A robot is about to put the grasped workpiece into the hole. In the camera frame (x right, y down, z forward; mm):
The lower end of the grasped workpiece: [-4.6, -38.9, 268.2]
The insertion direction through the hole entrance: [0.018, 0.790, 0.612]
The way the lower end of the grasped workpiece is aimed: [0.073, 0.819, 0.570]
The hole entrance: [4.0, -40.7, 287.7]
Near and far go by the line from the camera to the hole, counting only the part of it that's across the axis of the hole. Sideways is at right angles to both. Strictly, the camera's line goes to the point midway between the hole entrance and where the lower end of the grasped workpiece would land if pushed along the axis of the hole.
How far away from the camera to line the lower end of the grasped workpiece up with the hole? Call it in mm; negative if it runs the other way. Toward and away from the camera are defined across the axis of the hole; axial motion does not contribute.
16

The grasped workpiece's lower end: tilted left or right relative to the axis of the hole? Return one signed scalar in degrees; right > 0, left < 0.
3

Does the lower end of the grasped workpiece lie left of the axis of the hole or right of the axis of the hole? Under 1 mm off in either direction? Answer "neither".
left

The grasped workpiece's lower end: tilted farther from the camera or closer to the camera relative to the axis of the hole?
closer
